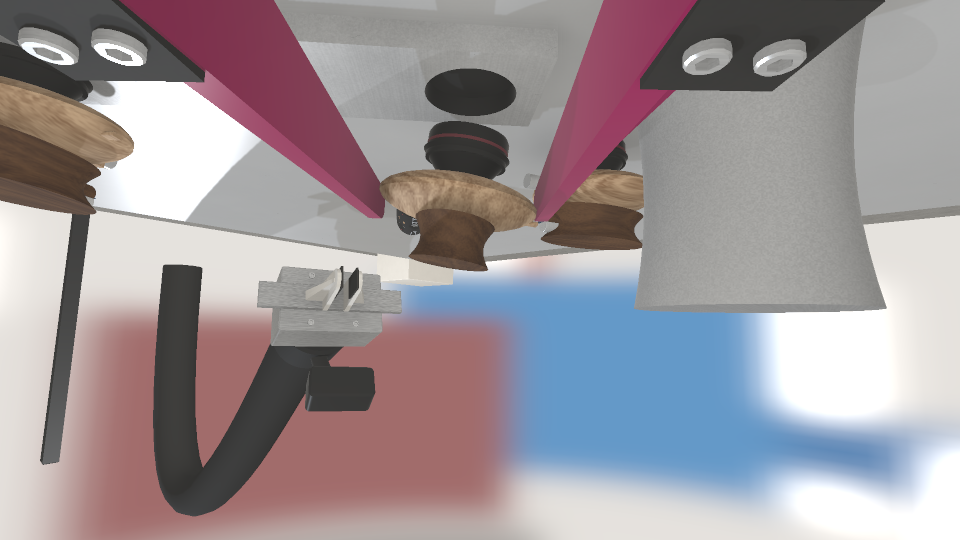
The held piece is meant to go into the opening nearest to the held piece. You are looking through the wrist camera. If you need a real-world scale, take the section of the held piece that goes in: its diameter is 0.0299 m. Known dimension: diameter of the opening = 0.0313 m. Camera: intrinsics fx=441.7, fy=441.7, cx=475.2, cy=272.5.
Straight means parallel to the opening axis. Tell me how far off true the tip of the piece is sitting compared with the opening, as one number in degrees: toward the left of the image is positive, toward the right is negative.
-8°
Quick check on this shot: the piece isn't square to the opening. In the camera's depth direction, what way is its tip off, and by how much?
Toward the camera, 4°
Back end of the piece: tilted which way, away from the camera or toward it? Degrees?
Away from the camera, 4°
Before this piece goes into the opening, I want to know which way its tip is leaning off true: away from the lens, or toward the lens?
Toward the lens
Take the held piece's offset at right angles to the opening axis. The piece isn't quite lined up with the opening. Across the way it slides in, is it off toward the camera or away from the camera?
away
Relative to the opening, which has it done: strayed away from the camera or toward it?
away
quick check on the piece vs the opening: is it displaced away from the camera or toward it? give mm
away from the camera, 13.3 mm
